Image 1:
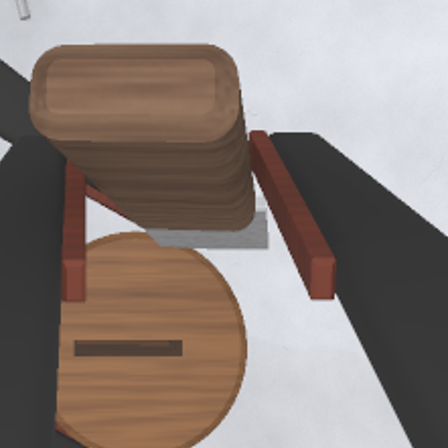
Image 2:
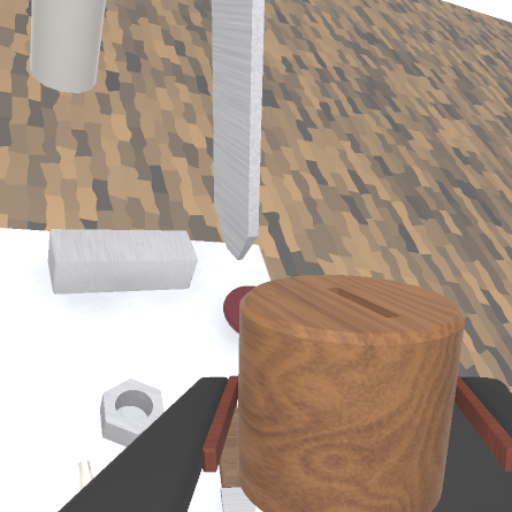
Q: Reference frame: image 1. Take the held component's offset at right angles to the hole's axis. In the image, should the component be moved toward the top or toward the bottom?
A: Bottom
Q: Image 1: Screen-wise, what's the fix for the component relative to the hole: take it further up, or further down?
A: Take it further down on the screen.
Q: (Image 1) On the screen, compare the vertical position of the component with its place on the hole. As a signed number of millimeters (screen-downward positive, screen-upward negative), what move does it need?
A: +21.0 mm
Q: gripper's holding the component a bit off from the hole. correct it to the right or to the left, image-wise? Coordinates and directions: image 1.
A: to the left
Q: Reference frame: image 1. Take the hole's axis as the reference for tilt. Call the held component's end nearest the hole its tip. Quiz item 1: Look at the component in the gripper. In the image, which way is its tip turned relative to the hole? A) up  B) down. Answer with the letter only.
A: B
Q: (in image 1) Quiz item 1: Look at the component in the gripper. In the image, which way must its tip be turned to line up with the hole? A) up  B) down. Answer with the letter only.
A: A
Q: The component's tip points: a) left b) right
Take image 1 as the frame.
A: b
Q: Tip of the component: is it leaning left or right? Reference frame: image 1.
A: Right.
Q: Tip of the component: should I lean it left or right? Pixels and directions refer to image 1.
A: Left.
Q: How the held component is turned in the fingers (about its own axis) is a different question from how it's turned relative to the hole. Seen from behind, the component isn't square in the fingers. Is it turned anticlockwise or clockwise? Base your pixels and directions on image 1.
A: clockwise
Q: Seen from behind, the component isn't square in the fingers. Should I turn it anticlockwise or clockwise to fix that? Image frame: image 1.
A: anticlockwise
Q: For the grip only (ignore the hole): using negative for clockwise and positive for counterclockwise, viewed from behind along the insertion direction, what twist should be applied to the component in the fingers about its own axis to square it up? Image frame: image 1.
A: 3°
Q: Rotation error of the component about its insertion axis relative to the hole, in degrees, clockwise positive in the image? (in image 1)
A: +3
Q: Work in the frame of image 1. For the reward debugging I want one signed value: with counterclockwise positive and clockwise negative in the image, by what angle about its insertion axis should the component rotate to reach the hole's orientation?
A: 3°
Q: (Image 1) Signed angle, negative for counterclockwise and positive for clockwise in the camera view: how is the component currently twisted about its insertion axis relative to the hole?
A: 3°
